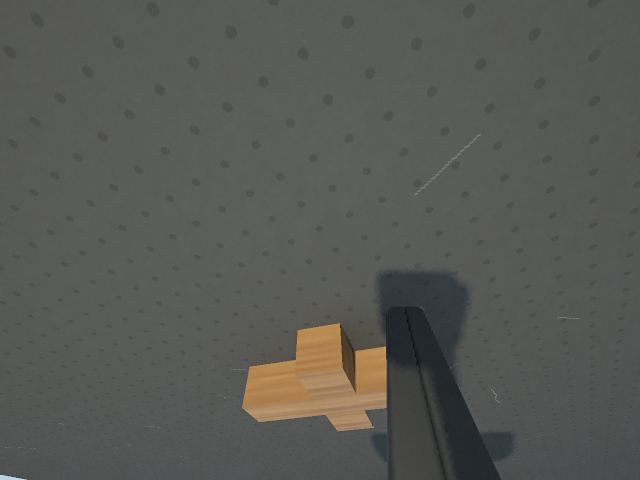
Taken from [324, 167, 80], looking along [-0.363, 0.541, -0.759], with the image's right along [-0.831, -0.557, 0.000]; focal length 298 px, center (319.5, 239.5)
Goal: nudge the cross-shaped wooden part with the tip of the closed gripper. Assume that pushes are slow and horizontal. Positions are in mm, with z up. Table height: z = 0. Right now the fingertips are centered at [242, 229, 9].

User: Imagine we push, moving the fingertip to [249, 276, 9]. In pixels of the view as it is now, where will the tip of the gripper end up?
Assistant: [323, 354]

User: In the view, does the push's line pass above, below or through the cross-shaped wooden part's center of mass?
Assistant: Above it

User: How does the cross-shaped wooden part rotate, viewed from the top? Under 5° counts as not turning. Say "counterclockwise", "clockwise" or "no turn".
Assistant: counterclockwise
